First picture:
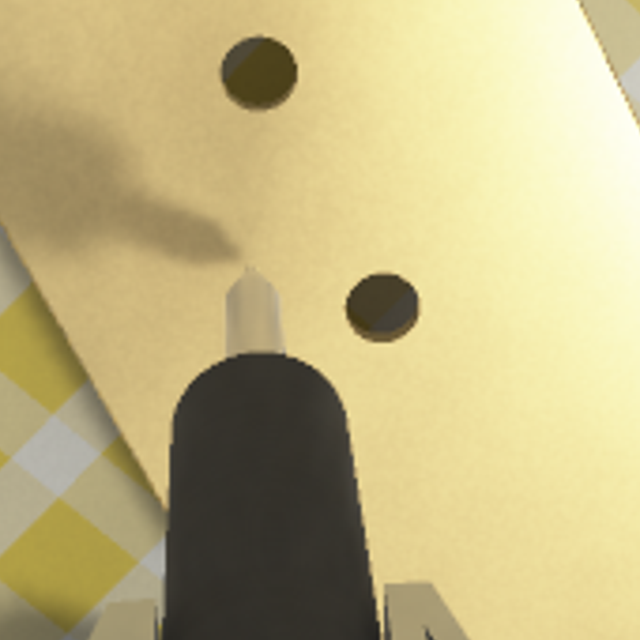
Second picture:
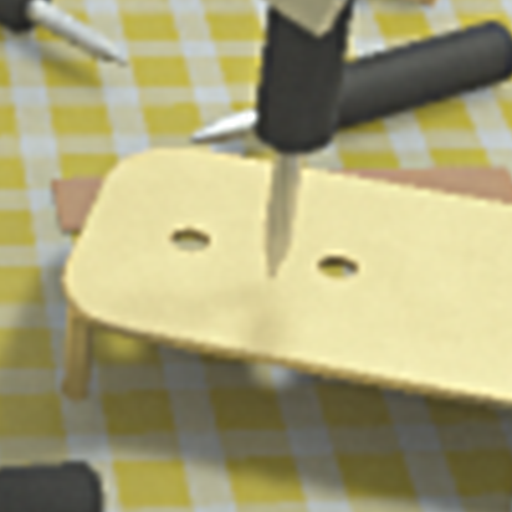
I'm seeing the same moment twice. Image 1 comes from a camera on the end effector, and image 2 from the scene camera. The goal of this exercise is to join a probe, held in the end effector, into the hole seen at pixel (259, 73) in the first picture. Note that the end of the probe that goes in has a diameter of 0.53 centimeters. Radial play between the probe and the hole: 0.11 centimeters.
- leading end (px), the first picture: (250, 268)
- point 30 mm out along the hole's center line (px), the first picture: (267, 181)
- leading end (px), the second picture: (272, 278)
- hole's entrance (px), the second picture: (190, 240)
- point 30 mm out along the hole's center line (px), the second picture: (202, 99)
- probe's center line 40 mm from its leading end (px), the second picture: (299, 86)
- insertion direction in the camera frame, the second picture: [-0.08, 0.85, 0.52]
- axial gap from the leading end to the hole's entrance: 1.7 mm
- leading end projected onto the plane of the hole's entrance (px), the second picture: (271, 286)
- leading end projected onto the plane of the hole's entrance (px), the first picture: (250, 261)
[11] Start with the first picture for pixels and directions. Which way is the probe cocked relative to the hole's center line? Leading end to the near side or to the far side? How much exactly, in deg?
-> near side, 1°
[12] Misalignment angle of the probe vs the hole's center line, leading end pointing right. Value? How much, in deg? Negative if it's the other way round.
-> 0
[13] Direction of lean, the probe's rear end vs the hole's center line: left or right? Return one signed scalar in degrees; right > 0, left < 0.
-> 0
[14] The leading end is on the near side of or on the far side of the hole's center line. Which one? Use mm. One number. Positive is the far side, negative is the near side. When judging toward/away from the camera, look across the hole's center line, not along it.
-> +19.2
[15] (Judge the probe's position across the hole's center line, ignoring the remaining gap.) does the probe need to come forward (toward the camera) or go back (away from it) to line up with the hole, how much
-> forward, 19.2 mm
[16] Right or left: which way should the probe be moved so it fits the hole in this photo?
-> right
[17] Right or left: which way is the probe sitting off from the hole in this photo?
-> left
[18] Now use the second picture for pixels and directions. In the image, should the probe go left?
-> Yes
